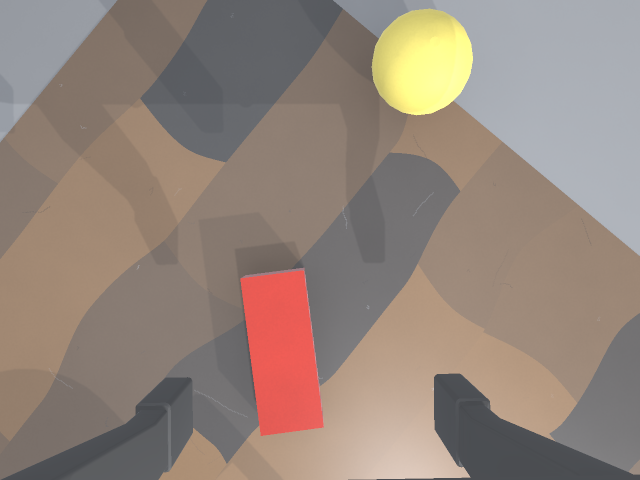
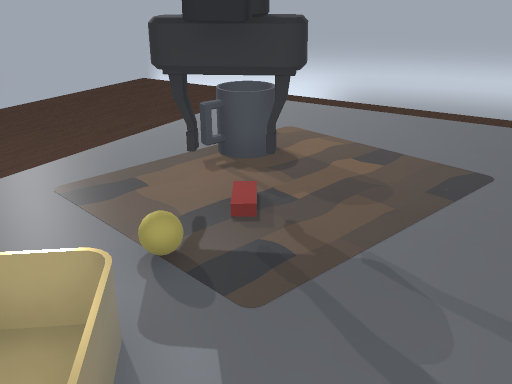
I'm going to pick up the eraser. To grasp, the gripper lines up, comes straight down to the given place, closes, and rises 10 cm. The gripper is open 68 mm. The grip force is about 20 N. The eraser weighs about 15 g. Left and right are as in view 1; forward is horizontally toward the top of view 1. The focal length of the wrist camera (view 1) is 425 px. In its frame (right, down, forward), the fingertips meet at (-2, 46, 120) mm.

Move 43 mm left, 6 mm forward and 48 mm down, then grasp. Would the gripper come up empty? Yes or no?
Yes

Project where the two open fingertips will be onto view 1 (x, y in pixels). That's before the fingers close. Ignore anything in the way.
(117, 343) and (290, 341)

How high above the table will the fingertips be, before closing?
6 mm
